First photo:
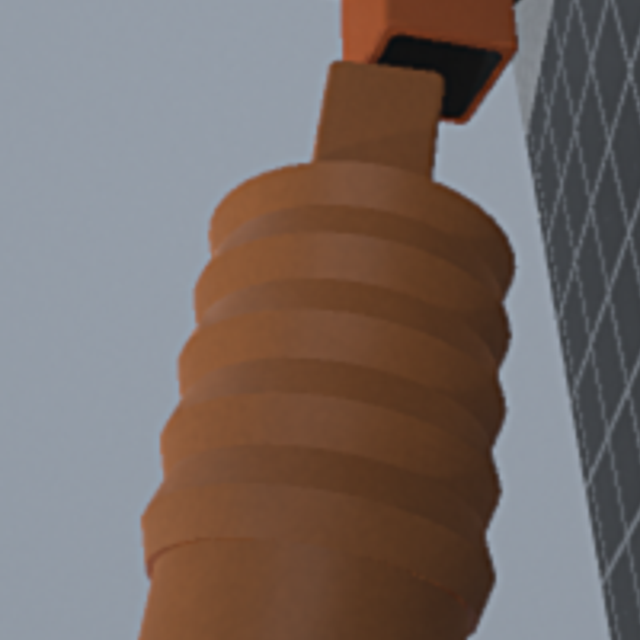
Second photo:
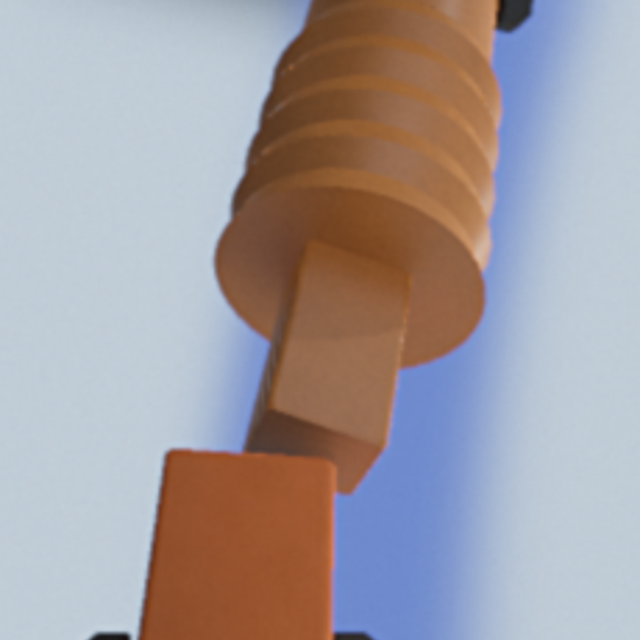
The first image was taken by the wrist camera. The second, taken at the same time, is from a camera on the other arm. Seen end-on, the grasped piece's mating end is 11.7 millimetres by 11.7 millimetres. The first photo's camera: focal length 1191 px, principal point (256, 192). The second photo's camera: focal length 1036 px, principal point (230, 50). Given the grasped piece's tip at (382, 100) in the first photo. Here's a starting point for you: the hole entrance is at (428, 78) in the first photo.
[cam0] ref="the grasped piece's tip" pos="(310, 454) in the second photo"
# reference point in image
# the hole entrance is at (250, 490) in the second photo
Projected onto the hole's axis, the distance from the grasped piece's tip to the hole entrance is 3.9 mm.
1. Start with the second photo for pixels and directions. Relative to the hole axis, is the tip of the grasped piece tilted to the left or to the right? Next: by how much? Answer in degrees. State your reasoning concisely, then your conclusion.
Tip at (310, 454)
50 mm back along its center line: (384, 95)
If it were straight, that would be at (324, 86)
The difference has a component of 60.0 px to the right
At about 7.78 px/mm, that's 60.0 / 7.78 = 7.7 mm
Its back end leans asin(7.7 / 50) = 9° that way, so its tip points to the left
Answer: Left, 9°
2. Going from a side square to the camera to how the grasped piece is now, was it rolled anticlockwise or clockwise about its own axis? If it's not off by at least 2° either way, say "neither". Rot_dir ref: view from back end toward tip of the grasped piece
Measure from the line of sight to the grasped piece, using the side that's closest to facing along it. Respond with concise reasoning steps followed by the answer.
Across its tip, its midline runs from (254, 434) to (366, 473)
Square to the camera, that would run from (253, 438) to (368, 469)
So it's rolled about 10° anticlockwise
Answer: Anticlockwise
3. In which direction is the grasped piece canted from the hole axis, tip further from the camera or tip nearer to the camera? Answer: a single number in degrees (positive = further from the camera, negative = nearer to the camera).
-1
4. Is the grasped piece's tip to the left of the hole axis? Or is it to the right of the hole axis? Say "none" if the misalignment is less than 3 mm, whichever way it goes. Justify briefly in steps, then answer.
Tip at (310, 454), hole at (250, 490)
Gap along the axis ≈ 3.9 mm
Pushed straight in, it lands at (308, 495)
Its miss has a component of 58.8 px to the right
Scale that way ≈ 10.99 px/mm
Offset = 58.8 / 10.99 = 5.4 mm
Answer: Right
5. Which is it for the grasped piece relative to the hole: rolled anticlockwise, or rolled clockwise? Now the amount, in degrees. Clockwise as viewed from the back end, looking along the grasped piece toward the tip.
Anticlockwise, 14°
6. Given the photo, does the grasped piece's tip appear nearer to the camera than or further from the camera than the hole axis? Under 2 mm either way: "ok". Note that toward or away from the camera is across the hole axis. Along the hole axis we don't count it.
ok
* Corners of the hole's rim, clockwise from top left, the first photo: (392, 32), (506, 52), (461, 120), (354, 102)
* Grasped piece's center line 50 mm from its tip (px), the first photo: (311, 578)
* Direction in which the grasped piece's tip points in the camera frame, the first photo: [0.17, -0.82, 0.54]
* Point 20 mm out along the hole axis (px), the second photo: (265, 305)
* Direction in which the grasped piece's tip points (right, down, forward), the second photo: [-0.25, 0.64, -0.73]
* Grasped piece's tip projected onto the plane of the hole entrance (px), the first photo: (380, 70)
